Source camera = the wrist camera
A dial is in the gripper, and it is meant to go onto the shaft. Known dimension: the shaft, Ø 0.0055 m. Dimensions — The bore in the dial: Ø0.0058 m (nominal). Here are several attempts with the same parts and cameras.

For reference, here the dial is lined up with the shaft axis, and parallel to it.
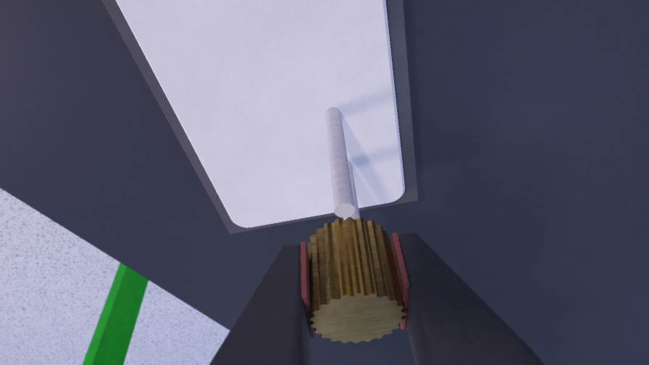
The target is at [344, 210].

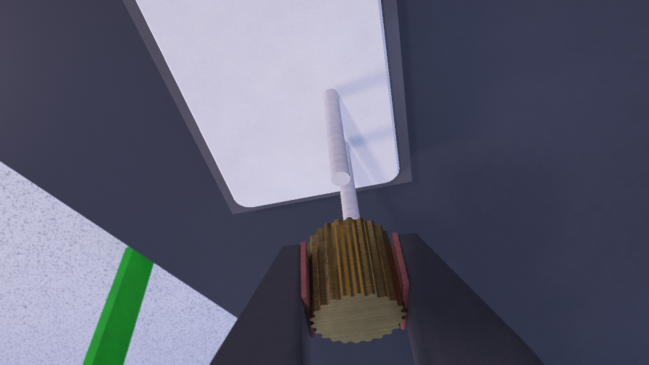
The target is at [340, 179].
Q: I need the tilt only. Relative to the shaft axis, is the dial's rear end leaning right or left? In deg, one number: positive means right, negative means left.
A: 0
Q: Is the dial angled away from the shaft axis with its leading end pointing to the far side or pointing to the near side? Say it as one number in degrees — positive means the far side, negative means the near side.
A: 0
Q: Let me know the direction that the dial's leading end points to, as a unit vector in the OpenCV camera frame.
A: [-0.05, -0.68, 0.73]

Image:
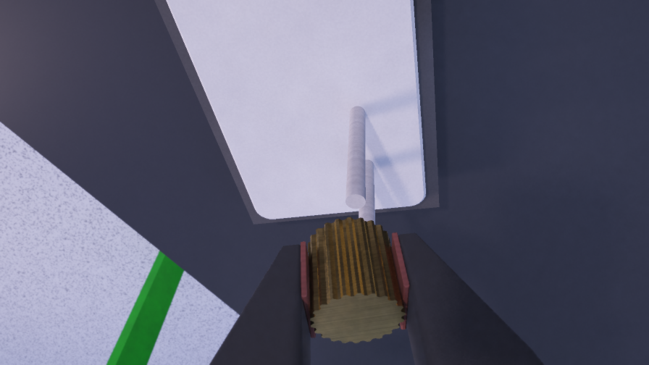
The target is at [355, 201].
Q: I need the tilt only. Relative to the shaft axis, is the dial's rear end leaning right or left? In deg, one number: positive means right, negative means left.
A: 7
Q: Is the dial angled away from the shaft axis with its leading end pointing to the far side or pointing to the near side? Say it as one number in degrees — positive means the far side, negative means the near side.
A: -2
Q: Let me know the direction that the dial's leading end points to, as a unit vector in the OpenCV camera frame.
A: [-0.05, -0.68, 0.74]

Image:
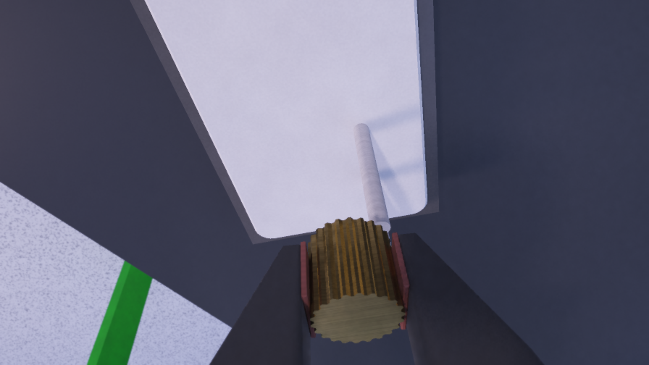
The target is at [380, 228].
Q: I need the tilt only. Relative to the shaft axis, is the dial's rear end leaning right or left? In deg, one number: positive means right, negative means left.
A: 0
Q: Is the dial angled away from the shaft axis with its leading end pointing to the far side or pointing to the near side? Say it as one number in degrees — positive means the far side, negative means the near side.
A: 0
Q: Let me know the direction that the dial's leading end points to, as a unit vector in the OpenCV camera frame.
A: [-0.05, -0.68, 0.74]

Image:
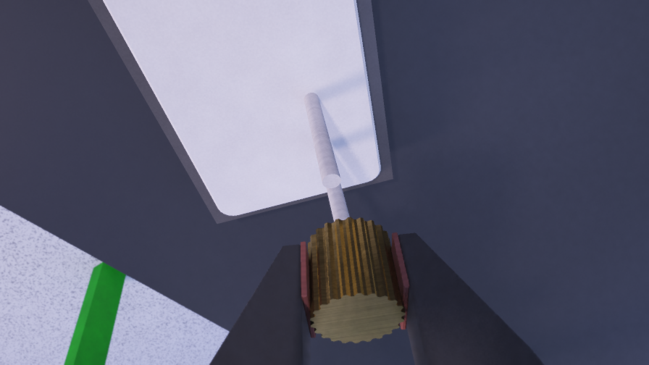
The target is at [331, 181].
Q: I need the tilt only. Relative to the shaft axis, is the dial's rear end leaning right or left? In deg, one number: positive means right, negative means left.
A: -6
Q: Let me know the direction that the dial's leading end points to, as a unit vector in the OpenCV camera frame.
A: [-0.05, -0.68, 0.74]

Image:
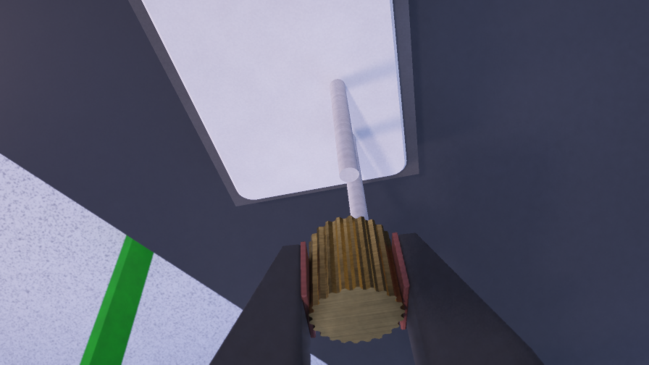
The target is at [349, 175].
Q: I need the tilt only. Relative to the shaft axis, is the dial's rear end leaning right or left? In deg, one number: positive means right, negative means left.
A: -1
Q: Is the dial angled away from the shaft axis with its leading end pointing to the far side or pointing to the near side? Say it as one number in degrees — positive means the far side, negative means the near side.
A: 6
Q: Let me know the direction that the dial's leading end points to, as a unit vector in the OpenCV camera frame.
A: [-0.03, -0.63, 0.78]

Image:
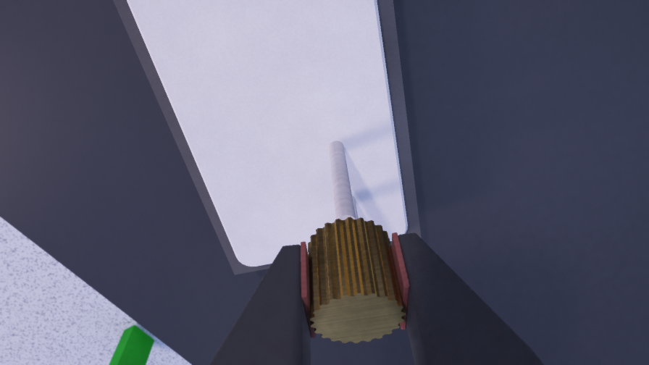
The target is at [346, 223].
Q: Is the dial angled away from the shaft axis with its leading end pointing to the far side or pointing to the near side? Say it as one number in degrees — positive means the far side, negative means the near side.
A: -11
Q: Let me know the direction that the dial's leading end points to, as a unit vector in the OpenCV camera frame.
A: [-0.05, -0.68, 0.74]

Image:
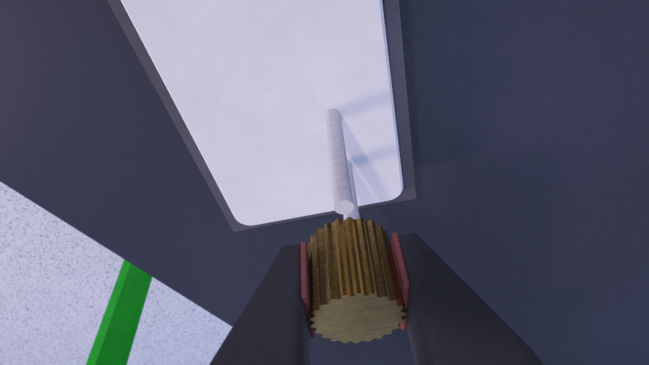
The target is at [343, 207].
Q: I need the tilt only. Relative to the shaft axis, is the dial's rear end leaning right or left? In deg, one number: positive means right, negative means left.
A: 0
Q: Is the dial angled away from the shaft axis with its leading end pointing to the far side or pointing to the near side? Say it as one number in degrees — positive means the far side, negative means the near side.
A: 0
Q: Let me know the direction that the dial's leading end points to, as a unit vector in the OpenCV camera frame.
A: [-0.05, -0.68, 0.74]
